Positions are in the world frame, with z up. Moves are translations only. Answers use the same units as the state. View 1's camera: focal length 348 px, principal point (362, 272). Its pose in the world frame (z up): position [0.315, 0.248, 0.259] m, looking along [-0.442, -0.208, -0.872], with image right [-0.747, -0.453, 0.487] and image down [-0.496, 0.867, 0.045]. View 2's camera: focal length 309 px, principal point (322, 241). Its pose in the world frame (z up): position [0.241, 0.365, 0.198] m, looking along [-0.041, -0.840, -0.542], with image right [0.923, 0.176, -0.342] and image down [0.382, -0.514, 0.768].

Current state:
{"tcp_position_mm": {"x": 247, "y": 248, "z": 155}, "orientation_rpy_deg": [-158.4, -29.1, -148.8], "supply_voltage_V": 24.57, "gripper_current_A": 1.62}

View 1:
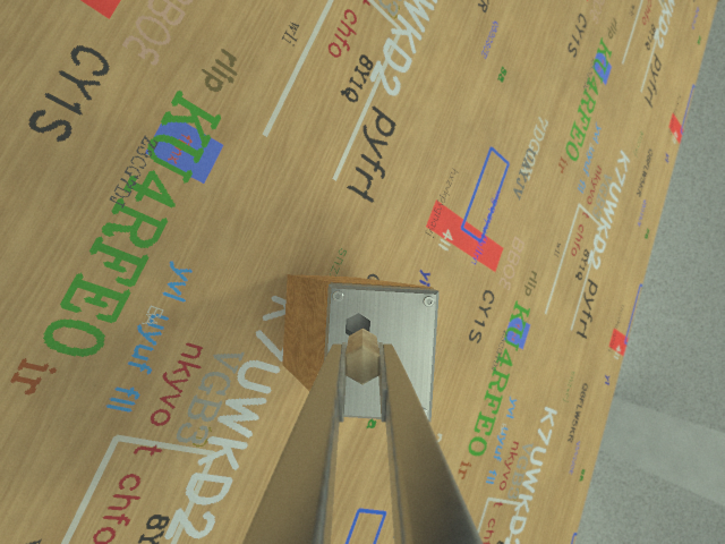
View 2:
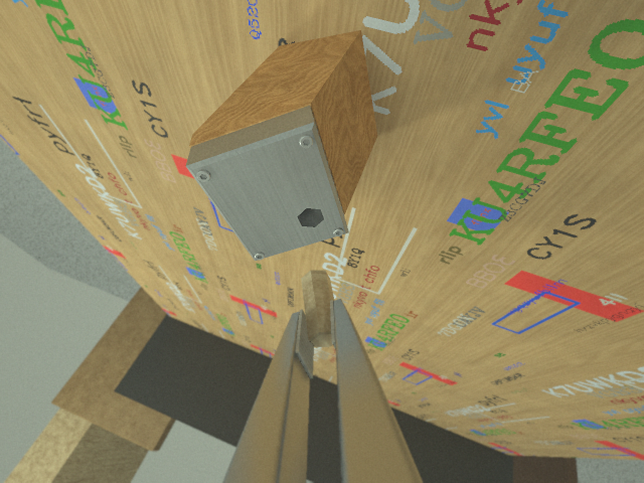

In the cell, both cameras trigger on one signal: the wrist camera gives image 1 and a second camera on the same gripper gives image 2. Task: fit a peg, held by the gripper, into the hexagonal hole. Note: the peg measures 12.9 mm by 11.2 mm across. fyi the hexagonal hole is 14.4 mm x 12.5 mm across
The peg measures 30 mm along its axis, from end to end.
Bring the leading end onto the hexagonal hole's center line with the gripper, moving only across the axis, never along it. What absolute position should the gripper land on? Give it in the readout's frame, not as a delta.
{"x": 249, "y": 249, "z": 154}
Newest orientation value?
[-158.4, -29.1, -148.8]
